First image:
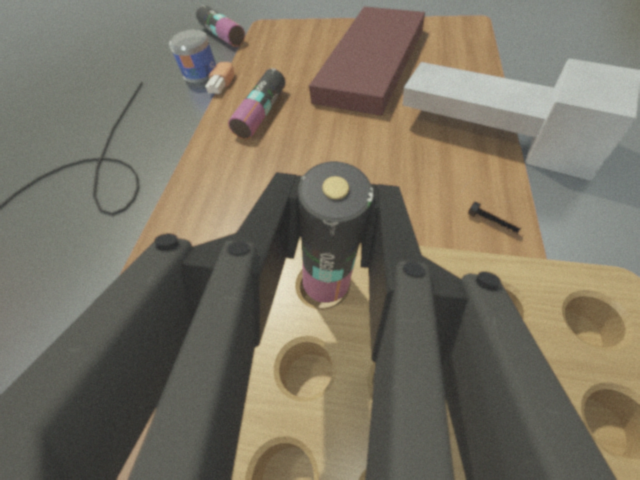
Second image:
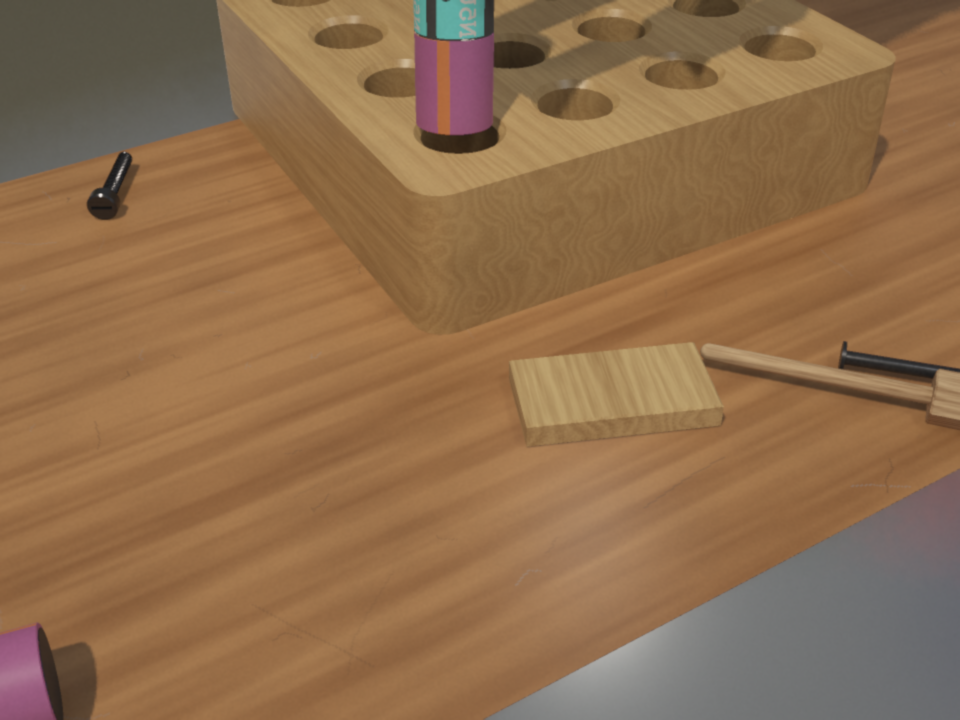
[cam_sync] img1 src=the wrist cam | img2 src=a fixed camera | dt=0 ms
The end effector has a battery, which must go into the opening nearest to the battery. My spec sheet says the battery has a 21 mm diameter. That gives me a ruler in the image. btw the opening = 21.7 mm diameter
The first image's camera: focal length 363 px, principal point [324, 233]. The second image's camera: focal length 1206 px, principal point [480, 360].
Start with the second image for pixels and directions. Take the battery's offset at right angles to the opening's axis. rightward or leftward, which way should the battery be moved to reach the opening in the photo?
rightward

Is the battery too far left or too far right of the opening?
left

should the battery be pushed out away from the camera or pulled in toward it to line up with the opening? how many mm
pulled in toward the camera, 1.1 mm

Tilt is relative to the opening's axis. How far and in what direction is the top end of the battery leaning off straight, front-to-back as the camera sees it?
9° away from the camera

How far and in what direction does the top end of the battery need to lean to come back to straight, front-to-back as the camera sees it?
9° toward the camera
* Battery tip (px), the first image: [326, 280]
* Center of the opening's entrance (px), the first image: [322, 283]
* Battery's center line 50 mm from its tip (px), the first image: [331, 225]
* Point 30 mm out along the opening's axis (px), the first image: [315, 247]
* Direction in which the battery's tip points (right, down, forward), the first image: [-0.03, 0.48, 0.88]
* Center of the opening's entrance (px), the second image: [459, 130]
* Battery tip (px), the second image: [454, 123]
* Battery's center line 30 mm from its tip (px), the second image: [454, 12]
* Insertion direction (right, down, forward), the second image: [0.01, 0.78, 0.63]
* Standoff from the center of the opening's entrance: 1.7 mm
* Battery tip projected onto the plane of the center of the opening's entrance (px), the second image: [454, 128]
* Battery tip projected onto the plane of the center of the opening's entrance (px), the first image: [326, 282]

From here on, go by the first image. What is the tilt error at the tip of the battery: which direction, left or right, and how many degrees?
Left, 6°

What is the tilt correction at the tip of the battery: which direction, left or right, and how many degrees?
Right, 6°

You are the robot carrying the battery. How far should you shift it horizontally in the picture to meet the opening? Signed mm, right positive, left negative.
-1.8 mm

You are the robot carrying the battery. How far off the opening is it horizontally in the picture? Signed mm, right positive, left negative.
+1.8 mm
